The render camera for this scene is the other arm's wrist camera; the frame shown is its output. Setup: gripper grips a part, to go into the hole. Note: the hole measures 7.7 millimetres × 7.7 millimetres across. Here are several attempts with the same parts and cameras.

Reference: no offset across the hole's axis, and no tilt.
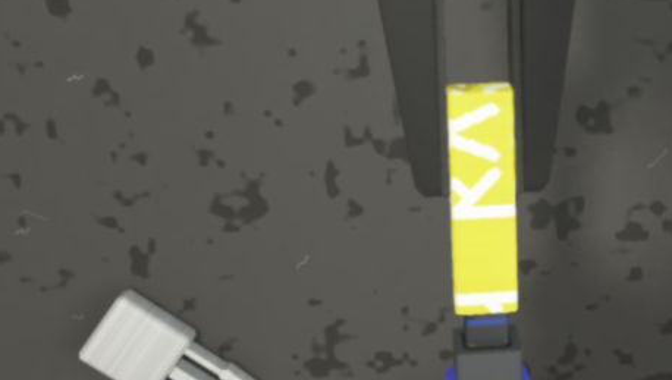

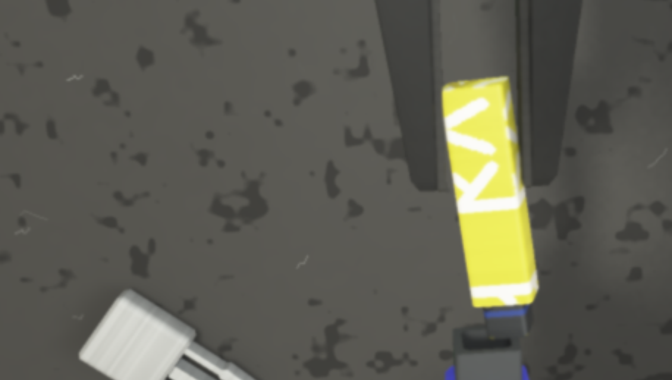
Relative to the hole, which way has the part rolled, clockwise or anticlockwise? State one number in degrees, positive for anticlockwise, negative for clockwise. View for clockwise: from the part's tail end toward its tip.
-16.0
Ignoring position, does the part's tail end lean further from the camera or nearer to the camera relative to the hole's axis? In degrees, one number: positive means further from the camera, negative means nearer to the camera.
1.5
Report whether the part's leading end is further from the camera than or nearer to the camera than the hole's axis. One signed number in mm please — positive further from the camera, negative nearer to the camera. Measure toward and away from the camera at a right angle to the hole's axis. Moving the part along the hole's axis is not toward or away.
1.9
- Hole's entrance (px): (486, 339)

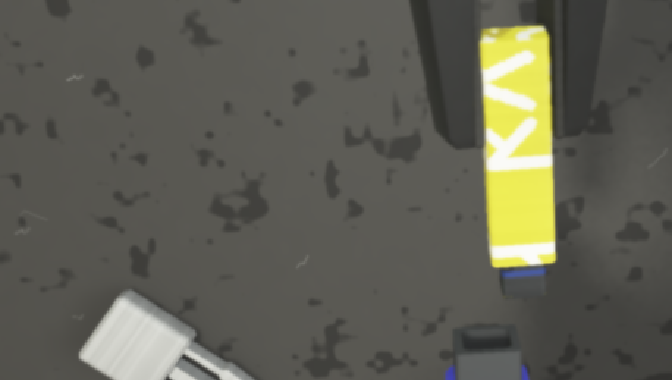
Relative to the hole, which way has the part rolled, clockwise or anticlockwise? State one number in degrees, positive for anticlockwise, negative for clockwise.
-0.1
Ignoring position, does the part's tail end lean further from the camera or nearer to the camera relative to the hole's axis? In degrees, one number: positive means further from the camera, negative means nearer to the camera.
-5.7
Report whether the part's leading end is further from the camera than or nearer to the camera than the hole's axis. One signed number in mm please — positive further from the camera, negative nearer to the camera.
-2.2
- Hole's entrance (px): (486, 339)
